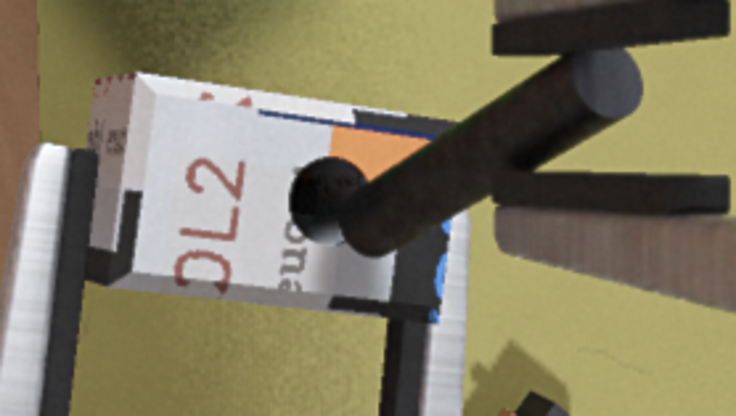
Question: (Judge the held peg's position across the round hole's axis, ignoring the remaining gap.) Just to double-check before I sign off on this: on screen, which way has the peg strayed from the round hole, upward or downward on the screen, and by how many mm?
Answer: Downward, 1.6 mm
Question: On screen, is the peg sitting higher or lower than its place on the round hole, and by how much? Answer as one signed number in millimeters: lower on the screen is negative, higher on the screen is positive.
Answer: -1.6 mm
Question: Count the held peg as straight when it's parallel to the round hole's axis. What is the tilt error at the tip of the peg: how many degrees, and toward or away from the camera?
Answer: 8° toward the camera
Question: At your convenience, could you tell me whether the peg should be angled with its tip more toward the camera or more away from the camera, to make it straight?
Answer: Away
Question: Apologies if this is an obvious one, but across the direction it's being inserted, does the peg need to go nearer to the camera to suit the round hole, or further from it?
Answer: nearer
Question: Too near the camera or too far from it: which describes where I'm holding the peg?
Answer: Too far from it.
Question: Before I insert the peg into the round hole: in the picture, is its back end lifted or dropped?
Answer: Lifted
